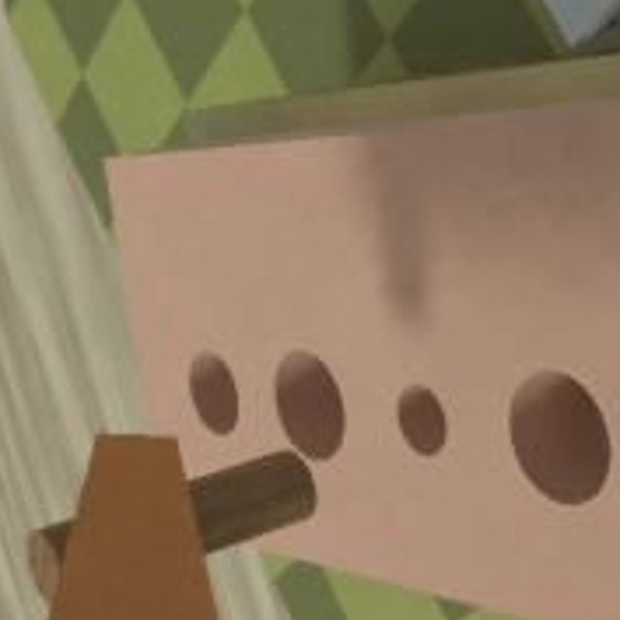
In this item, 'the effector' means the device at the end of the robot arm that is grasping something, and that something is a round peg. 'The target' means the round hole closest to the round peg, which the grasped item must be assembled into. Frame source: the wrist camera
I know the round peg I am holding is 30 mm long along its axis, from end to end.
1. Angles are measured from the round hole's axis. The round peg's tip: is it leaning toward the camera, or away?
toward
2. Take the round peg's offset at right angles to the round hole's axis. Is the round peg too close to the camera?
No.
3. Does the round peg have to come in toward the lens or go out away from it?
in
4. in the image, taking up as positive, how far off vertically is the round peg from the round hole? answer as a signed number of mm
-3 mm
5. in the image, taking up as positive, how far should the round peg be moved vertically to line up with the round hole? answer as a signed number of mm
+3 mm
